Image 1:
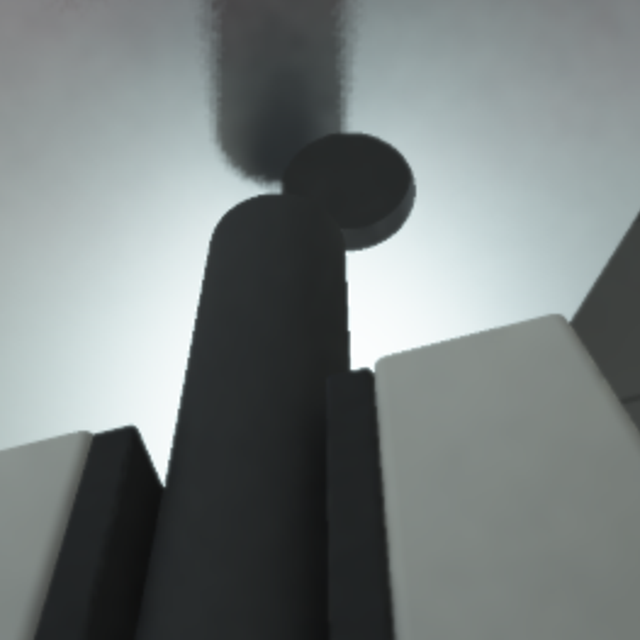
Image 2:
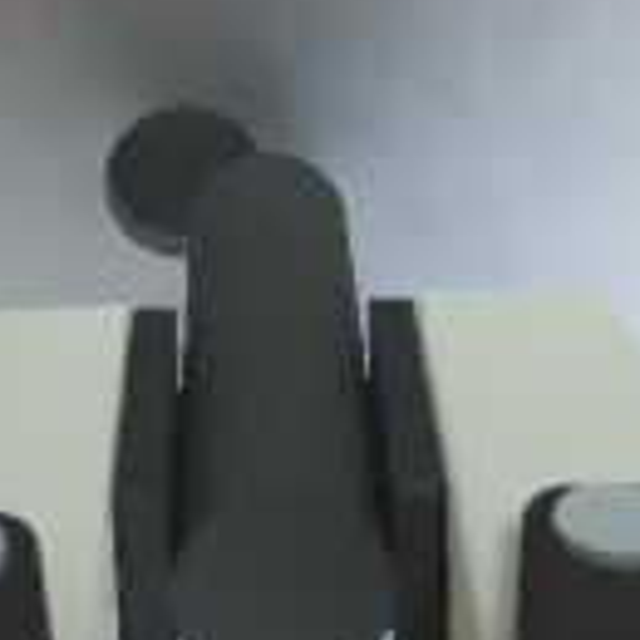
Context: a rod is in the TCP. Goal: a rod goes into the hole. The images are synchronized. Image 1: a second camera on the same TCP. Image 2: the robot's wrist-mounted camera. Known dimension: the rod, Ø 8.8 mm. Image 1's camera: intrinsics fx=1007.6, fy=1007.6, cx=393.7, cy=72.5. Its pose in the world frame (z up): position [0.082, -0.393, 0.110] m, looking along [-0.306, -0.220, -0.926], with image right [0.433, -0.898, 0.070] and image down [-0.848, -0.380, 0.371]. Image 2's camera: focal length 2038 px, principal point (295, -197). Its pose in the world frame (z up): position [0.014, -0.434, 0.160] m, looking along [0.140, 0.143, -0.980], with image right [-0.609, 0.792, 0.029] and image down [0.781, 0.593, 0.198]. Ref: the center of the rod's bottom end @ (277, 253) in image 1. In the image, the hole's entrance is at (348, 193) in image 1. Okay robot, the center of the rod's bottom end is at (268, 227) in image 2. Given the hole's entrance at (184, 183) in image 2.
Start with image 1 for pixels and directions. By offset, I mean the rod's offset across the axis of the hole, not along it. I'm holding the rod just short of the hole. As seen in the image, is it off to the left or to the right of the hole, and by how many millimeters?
To the left, 4.7 mm

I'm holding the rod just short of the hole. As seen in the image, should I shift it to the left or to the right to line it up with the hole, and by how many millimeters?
To the right, 4.7 mm

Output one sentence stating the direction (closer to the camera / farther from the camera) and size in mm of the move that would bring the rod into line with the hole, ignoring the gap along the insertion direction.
Move it 1.0 mm closer to the camera.

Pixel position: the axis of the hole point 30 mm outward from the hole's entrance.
(368, 532)

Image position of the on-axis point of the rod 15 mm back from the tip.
(266, 411)

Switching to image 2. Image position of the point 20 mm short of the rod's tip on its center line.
(275, 401)

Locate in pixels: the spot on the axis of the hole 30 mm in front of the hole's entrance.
(168, 441)

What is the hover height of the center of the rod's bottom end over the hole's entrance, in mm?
6.2

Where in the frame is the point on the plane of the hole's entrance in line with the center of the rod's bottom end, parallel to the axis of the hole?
(266, 185)

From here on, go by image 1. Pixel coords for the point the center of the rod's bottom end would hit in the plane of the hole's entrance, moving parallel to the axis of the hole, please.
(280, 205)

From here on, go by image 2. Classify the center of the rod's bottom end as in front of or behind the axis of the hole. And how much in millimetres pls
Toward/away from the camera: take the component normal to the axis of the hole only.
0.1 mm behind
